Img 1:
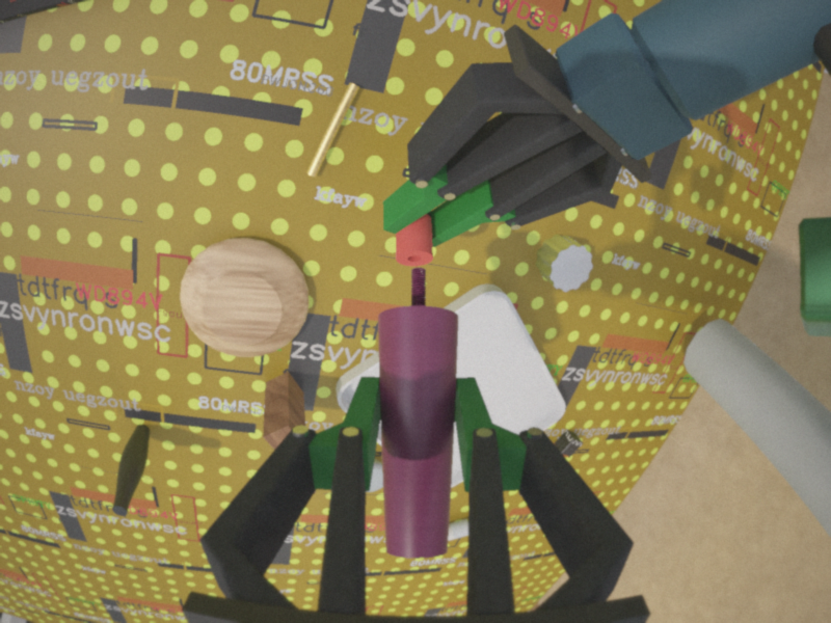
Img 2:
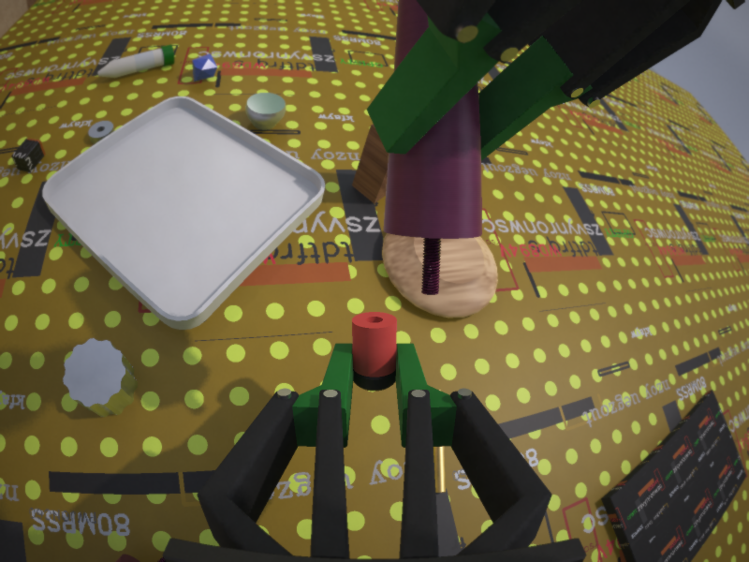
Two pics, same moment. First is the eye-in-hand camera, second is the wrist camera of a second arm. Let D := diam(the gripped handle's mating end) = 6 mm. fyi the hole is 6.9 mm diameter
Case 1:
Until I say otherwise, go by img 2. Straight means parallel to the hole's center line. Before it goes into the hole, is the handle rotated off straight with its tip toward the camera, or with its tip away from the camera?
It's rotated with its tip toward the camera.
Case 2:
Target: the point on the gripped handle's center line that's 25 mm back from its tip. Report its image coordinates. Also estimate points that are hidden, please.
(433, 216)
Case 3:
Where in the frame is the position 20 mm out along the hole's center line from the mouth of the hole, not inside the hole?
(374, 271)
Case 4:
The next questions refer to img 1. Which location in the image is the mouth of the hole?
(414, 258)
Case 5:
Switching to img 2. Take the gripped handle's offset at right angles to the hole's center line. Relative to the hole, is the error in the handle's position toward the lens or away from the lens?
Toward the lens
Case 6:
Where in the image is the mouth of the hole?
(374, 319)
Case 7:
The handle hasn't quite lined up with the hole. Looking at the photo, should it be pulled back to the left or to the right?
It should be pulled back to the left.
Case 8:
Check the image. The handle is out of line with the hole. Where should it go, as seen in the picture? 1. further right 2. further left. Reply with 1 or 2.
2
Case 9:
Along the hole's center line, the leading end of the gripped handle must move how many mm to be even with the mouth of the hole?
18.9 mm
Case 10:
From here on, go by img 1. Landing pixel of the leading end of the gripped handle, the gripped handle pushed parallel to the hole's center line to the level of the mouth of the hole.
(417, 228)
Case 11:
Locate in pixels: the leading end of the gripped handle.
(418, 269)
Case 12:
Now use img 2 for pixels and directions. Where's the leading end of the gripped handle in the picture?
(430, 292)
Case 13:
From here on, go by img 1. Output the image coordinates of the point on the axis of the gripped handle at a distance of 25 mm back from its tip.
(418, 329)
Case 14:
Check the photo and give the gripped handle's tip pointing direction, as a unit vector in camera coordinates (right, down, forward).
[0.01, -0.96, 0.29]
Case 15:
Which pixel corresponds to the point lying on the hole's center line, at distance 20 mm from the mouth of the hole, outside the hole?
(415, 297)
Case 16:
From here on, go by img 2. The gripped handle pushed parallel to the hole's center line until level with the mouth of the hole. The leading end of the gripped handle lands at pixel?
(427, 345)
